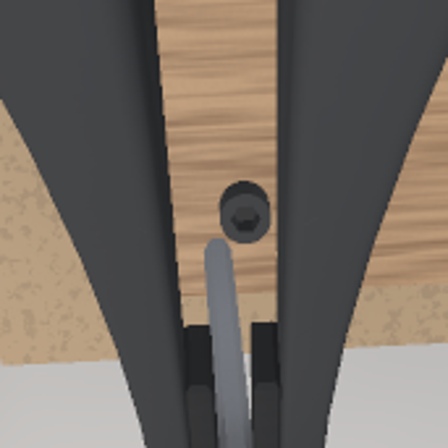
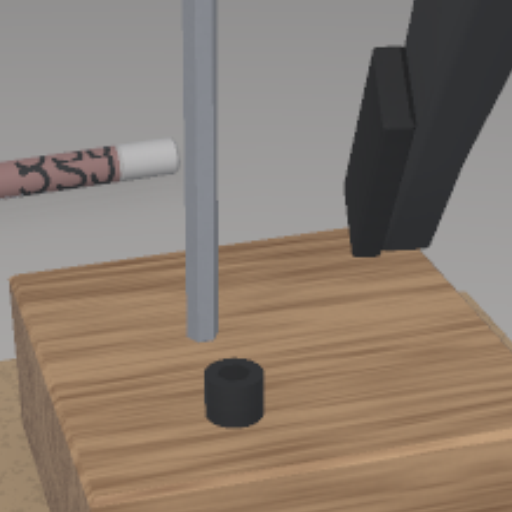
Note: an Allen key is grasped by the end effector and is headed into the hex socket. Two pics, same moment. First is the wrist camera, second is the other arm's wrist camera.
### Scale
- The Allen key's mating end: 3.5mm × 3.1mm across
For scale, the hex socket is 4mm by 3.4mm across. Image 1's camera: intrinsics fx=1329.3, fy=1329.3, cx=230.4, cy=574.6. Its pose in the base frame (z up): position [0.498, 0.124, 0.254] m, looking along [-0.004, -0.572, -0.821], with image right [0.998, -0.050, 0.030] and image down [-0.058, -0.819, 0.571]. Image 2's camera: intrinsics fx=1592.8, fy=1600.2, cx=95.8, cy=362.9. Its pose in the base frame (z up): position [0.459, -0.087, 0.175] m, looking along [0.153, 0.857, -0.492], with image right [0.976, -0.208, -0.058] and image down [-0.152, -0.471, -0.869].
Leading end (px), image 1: (217, 249)
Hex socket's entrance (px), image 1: (245, 219)
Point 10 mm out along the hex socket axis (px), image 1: (248, 247)
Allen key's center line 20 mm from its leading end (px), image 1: (223, 317)
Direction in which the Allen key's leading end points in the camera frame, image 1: [-0.04, -0.59, 0.81]
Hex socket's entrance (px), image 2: (233, 372)
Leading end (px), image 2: (202, 336)
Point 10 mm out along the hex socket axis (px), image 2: (232, 293)
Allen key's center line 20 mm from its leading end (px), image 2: (201, 166)
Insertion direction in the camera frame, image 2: [0.06, 0.87, 0.49]
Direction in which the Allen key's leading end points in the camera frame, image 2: [0.04, 0.86, 0.51]
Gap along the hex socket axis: 0.0061 m
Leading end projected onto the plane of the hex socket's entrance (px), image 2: (203, 384)
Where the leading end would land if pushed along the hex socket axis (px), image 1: (216, 232)
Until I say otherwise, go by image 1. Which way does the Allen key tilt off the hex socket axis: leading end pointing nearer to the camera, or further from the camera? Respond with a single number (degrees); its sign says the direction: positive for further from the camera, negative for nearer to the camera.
-1
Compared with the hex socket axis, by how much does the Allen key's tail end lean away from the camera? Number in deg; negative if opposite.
1
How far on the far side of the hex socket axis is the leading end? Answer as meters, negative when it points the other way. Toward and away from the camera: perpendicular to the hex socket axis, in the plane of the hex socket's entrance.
0.0014
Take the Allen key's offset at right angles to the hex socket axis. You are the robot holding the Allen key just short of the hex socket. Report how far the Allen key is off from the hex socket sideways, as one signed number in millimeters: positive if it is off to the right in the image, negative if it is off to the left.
-4.0 mm
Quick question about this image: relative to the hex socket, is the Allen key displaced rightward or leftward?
It's displaced leftward.
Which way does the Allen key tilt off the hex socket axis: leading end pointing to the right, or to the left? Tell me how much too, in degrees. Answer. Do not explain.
1° left
